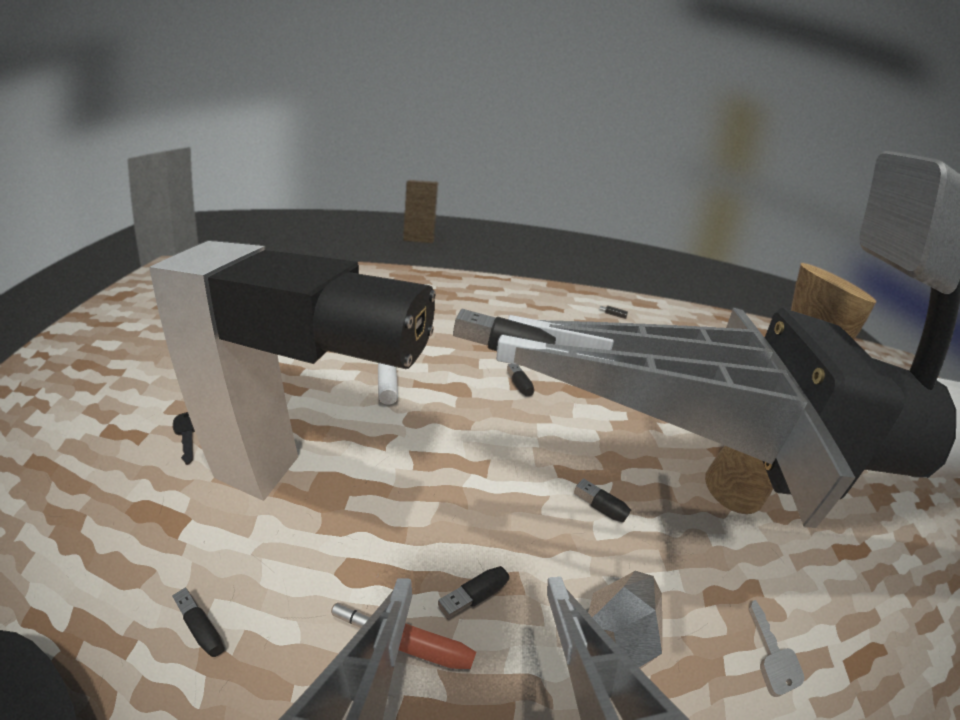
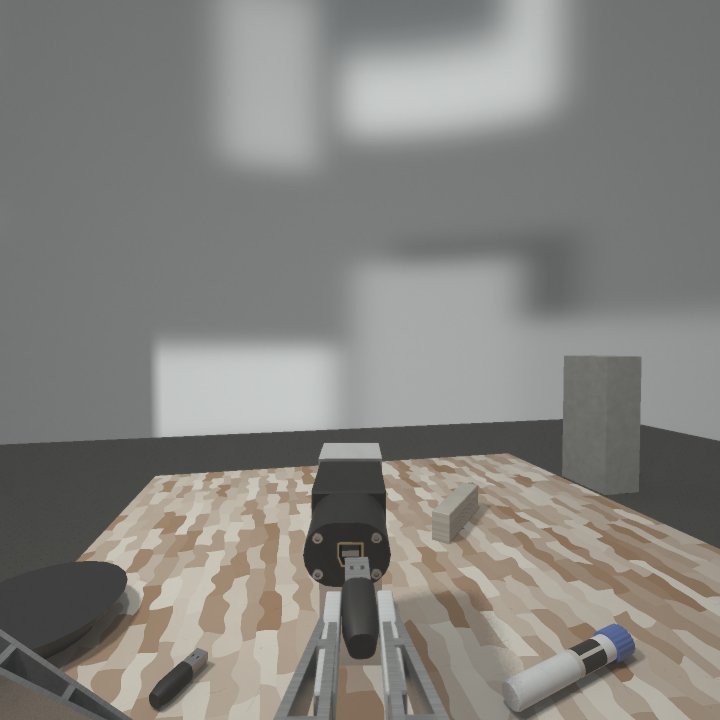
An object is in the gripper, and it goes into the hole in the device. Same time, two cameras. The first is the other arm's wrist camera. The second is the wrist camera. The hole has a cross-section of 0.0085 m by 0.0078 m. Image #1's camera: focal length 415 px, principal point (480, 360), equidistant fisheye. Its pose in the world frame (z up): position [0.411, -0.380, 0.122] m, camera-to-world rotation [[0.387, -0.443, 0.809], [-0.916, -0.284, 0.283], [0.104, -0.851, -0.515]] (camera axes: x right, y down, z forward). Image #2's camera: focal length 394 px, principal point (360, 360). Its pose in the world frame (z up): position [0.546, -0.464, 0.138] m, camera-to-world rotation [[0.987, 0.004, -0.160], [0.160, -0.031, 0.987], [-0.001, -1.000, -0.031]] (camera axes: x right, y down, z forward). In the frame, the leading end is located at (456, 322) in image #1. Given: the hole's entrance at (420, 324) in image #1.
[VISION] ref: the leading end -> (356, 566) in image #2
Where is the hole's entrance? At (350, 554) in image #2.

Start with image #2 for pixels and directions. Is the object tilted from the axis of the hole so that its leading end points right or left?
left
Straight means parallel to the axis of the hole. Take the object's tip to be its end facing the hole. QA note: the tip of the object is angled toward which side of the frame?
Left
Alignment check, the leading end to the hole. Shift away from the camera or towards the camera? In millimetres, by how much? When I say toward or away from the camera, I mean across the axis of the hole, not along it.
2 mm away
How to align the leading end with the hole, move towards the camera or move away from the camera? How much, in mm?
2 mm away
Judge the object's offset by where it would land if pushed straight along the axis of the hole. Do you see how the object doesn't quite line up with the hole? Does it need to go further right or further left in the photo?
It needs to go further left.
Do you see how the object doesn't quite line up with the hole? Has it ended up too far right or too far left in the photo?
It's ended up too far right.
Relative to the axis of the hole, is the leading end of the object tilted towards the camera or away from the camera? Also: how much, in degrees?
6 degrees towards
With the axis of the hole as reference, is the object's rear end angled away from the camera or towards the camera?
away
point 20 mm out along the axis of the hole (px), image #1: (478, 336)
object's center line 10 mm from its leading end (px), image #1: (485, 330)
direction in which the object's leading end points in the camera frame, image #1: [-0.96, -0.27, 0.05]
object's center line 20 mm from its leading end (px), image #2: (359, 610)
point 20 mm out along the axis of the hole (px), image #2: (349, 587)
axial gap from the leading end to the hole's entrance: 12 mm
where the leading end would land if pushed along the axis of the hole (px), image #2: (356, 549)
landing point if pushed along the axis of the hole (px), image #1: (423, 316)
